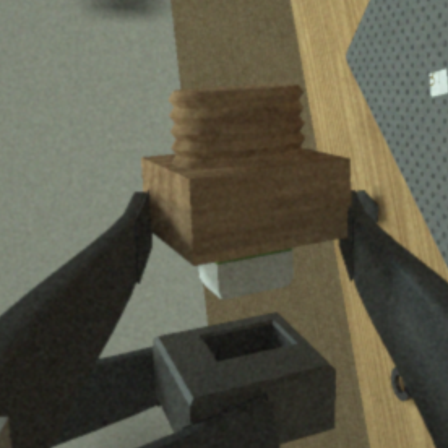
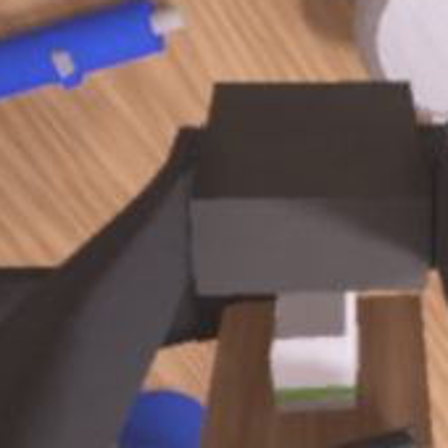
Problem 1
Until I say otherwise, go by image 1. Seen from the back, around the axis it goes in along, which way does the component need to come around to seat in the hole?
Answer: Clockwise
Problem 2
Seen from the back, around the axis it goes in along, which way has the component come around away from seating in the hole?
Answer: Counterclockwise
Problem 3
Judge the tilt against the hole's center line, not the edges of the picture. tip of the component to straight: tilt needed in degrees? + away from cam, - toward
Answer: +3°
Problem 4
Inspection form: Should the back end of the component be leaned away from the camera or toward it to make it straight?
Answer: The back end should be leaned 3° toward the camera.
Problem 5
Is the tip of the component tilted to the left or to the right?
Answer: The tip is tilted to the right.
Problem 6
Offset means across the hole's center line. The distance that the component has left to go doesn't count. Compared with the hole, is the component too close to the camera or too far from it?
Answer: Too close
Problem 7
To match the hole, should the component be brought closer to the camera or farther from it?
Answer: Farther
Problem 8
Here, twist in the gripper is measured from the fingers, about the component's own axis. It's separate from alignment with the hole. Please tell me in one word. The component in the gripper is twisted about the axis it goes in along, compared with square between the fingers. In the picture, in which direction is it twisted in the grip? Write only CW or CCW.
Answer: CCW
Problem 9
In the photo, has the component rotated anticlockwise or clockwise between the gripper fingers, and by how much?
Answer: It has rotated 24° anticlockwise between the fingers.
